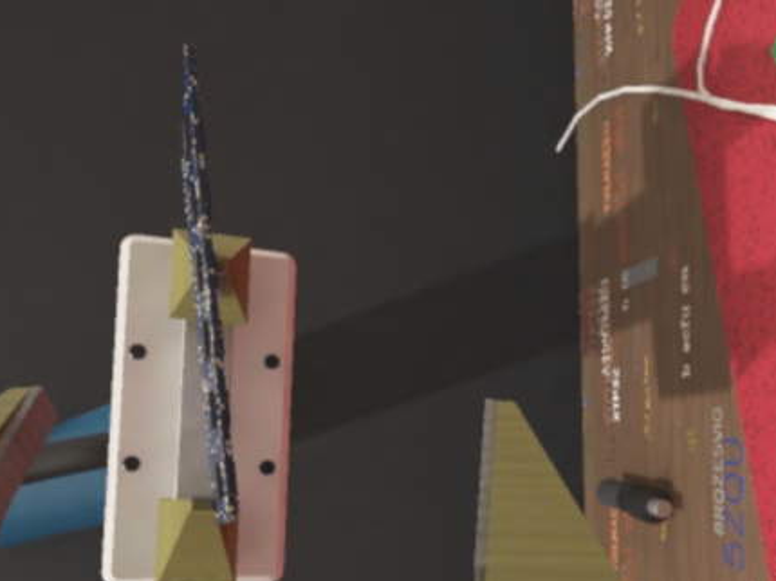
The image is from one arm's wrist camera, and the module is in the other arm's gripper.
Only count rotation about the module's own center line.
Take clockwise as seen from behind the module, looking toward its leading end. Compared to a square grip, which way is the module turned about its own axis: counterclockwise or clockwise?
Clockwise

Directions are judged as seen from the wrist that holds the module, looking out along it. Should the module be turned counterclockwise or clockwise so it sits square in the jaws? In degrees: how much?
7 degrees counterclockwise

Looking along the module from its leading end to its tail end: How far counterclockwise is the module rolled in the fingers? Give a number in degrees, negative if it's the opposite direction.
7

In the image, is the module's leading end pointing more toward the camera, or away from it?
Toward
